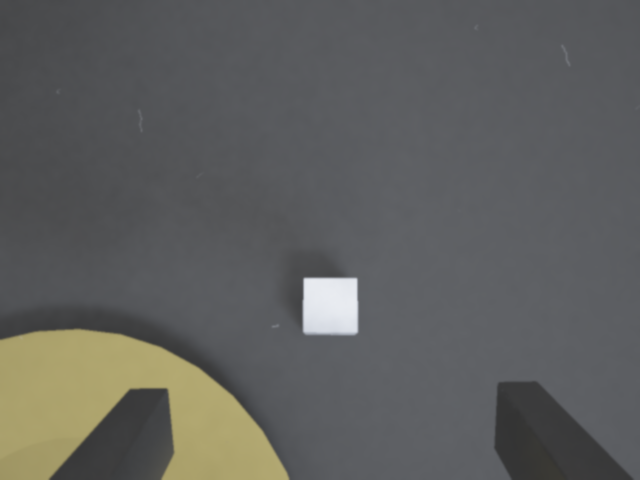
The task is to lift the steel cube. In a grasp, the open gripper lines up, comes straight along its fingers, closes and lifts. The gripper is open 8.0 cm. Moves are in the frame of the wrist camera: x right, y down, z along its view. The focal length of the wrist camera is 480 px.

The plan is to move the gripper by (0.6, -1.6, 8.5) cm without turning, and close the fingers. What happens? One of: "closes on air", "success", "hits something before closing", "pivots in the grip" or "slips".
success
